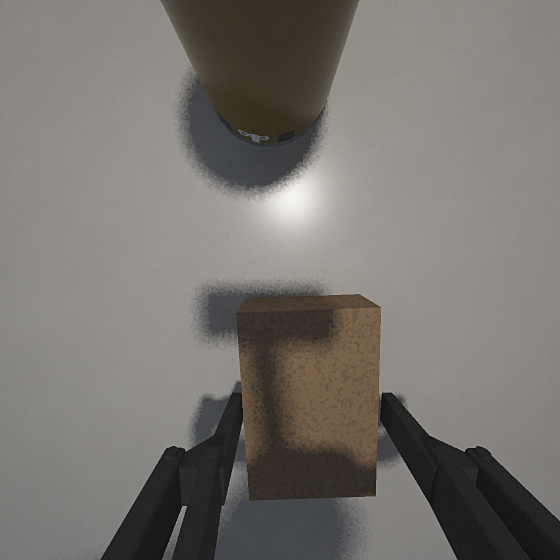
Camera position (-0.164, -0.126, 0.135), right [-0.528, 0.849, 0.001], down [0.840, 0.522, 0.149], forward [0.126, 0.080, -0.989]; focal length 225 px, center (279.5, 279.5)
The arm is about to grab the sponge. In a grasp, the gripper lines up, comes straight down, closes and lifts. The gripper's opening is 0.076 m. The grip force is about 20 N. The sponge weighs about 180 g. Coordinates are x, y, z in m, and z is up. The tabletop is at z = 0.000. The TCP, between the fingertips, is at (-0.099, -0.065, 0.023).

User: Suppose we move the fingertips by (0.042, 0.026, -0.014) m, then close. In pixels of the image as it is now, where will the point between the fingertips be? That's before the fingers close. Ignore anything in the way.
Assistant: (307, 459)

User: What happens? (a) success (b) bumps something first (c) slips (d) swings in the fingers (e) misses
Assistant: a
